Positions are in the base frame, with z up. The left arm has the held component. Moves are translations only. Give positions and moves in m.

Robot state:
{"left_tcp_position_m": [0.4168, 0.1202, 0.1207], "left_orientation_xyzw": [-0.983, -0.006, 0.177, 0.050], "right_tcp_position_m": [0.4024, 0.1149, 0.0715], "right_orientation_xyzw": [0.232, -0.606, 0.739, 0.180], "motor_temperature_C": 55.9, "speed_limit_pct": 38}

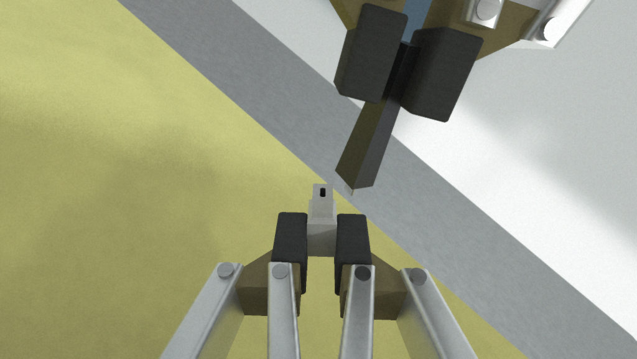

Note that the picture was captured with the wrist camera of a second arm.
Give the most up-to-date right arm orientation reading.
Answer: [0.232, -0.606, 0.739, 0.180]
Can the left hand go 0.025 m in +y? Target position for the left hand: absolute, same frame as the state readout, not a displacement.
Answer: [0.4168, 0.1452, 0.1207]
